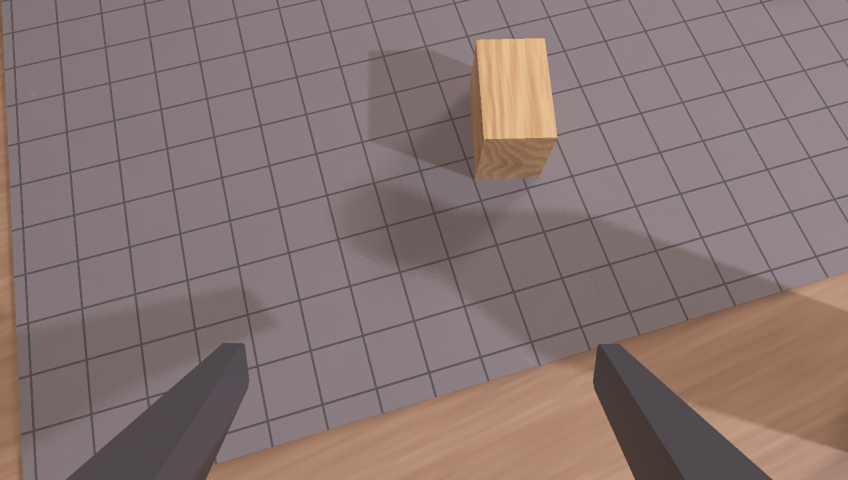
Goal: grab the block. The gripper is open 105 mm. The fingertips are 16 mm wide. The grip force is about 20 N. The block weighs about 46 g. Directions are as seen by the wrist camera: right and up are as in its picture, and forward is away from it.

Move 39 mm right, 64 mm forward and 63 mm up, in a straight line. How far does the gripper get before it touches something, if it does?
All the way

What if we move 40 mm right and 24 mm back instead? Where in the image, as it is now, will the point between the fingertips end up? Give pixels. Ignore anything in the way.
(574, 383)

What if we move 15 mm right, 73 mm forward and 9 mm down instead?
(457, 345)

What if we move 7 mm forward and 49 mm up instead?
(421, 201)

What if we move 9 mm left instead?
(390, 363)

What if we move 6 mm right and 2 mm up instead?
(441, 355)

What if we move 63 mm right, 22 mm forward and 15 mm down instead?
(606, 391)

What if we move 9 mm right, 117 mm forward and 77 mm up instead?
(439, 163)
